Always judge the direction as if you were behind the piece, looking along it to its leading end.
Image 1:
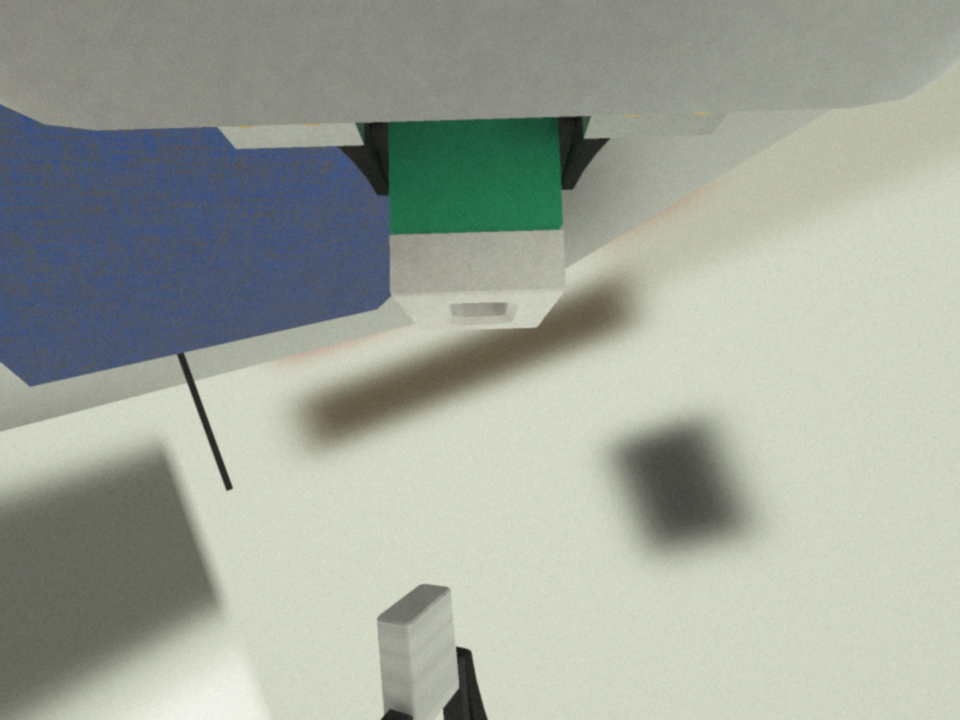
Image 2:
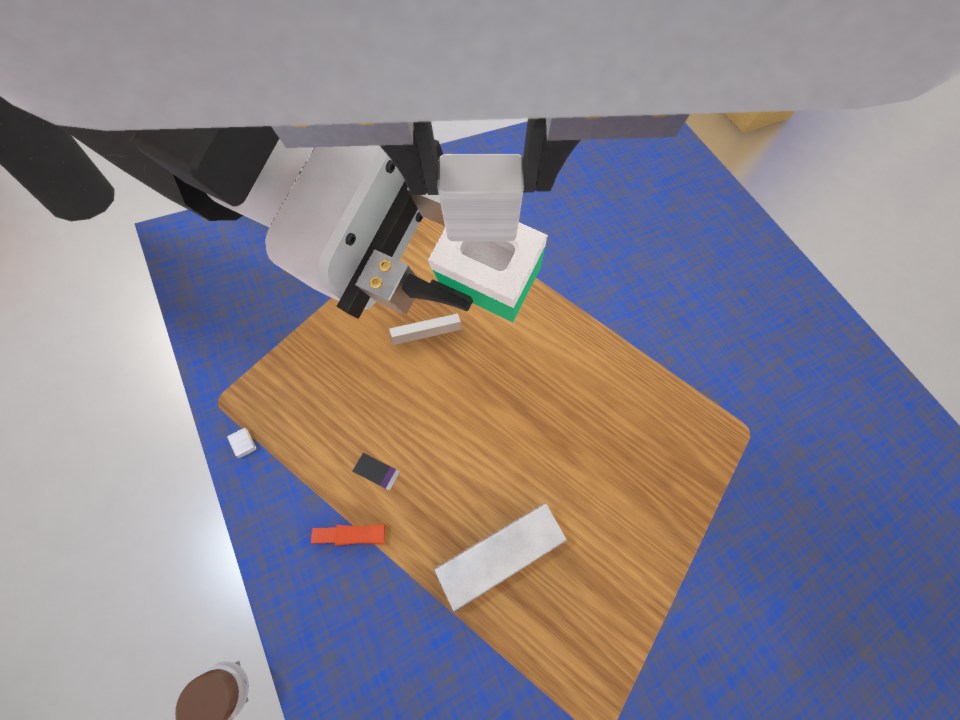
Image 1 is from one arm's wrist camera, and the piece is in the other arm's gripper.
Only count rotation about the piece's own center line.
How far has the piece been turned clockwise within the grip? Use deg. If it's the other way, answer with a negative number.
1.5
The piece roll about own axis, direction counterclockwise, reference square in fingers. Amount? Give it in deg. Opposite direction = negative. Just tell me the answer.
-1.5
